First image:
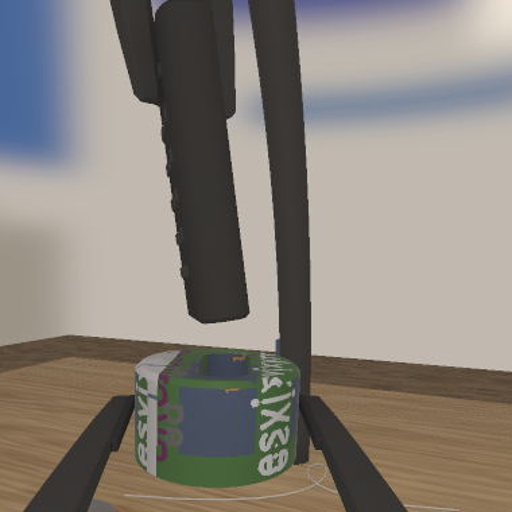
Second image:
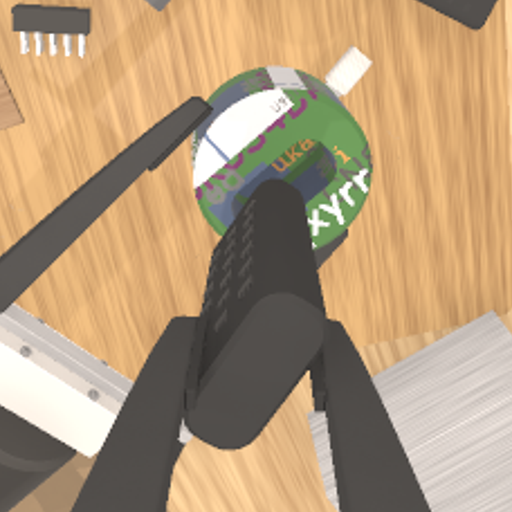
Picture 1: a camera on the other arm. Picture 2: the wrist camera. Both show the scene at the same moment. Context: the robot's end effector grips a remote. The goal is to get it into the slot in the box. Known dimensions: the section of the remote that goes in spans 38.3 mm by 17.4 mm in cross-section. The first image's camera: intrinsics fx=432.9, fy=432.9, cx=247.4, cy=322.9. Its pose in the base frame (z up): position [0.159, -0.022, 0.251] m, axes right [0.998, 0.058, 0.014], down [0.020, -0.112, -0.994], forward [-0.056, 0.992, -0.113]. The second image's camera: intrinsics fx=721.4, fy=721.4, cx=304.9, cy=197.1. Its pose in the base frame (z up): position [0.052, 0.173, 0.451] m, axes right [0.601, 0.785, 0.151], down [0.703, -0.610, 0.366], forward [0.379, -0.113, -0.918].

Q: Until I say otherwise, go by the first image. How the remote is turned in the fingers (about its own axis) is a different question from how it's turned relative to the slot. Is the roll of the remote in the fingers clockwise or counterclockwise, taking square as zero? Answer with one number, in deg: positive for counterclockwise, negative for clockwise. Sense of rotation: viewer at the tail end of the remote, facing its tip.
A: -31.6
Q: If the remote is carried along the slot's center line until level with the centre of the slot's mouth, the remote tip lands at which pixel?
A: [215, 371]
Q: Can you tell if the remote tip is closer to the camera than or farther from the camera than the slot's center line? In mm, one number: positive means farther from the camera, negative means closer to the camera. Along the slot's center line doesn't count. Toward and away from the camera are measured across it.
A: -12.9
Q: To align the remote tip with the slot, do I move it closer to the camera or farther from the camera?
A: farther
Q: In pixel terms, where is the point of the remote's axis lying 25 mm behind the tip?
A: [207, 245]
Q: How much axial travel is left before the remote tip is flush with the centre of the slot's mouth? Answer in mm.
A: 19.3 mm
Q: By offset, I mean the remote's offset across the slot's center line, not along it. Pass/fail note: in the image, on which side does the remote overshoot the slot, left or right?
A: Left
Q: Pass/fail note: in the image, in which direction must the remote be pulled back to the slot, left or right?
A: Right
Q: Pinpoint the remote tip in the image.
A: [217, 317]
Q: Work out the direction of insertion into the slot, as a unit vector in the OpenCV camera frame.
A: [-0.04, 0.99, 0.12]
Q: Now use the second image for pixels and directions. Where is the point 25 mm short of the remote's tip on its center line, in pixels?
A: [257, 257]
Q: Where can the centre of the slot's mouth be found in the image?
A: [284, 187]
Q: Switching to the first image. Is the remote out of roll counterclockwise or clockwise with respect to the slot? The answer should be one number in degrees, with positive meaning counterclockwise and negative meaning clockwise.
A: 15.0
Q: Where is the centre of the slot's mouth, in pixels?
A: [224, 363]
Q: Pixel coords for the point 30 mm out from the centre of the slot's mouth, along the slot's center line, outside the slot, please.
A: [227, 285]
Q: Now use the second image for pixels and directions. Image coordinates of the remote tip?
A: [257, 230]
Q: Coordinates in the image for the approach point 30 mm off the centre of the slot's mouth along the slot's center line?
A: [297, 223]
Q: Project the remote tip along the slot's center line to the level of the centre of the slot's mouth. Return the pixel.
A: [252, 207]
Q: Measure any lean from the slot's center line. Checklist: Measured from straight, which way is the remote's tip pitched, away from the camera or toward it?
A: The tip is pitched 8.1° away from the camera.
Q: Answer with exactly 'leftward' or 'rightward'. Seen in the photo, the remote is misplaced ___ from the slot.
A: leftward
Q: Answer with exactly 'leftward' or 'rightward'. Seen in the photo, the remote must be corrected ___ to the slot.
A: rightward
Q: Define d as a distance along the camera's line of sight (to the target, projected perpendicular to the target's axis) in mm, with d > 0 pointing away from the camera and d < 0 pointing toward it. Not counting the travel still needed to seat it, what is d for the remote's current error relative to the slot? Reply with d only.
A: 3.6
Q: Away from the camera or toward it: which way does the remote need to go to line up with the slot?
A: toward
